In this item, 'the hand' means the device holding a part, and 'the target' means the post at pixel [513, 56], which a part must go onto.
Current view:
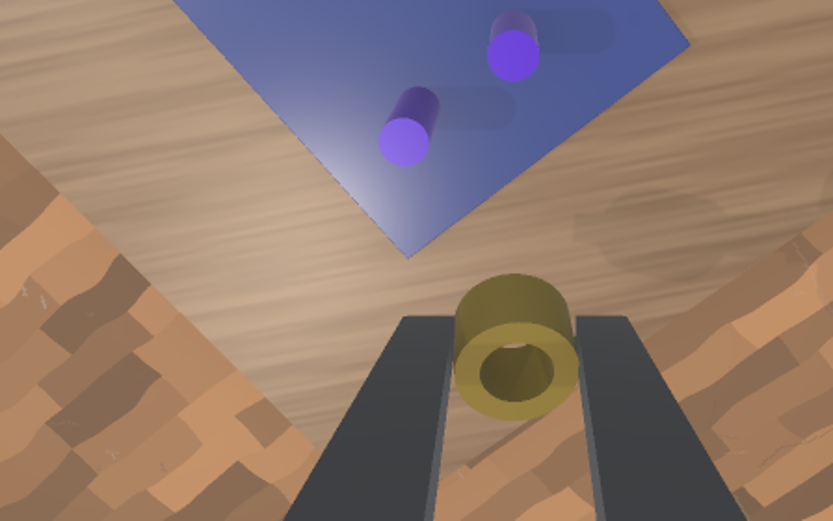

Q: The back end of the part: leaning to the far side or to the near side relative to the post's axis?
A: Far side
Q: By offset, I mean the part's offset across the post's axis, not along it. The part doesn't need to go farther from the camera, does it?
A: No, it doesn't.
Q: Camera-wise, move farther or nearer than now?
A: Nearer
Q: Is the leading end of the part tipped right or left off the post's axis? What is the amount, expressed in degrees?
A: 4 deg left
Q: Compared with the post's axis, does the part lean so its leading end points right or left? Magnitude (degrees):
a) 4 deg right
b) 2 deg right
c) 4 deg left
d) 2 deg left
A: c
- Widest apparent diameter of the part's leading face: 115 px
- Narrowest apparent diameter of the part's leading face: 92 px
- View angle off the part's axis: 38 deg
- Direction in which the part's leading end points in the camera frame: [-0.07, -0.43, 0.90]
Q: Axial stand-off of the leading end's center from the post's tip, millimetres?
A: Can't tell exactly from nearly end-on: roughly 2 to 17 mm. A side view would settle it.
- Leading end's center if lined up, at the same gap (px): [513, 74]
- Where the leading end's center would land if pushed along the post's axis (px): [512, 282]
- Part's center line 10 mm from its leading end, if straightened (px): [511, 354]
